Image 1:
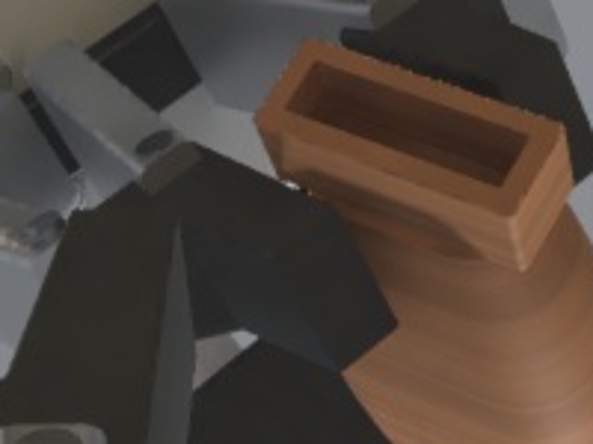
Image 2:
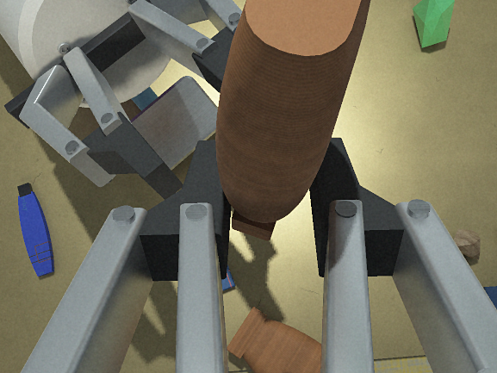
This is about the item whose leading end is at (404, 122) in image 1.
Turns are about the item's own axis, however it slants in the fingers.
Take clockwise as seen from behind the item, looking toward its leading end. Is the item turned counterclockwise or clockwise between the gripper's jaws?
clockwise

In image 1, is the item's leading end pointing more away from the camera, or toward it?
toward

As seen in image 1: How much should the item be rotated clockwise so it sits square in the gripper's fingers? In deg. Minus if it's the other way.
19
